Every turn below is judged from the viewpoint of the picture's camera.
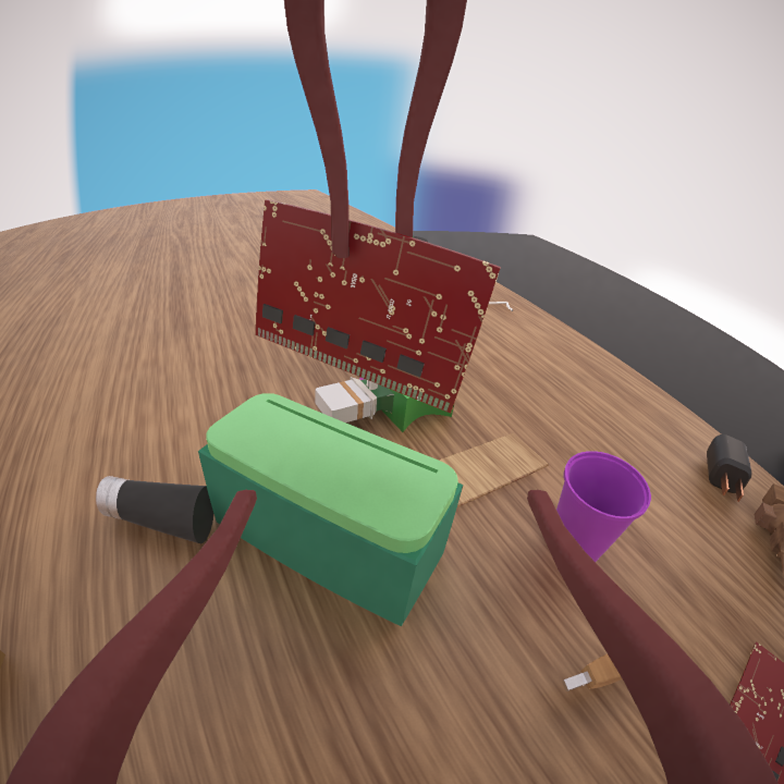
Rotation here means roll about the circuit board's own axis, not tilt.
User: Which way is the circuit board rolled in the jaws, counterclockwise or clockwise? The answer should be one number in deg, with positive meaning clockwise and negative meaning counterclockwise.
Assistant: 23
